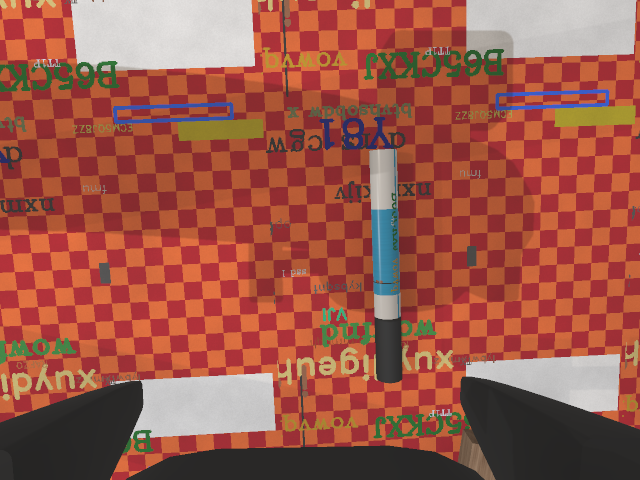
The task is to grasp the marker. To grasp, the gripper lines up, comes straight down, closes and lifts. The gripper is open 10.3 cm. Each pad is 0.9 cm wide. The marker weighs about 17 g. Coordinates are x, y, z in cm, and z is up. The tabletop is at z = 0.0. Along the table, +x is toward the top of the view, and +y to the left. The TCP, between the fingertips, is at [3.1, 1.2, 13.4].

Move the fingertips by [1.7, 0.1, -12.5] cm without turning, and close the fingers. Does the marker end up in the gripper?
No.
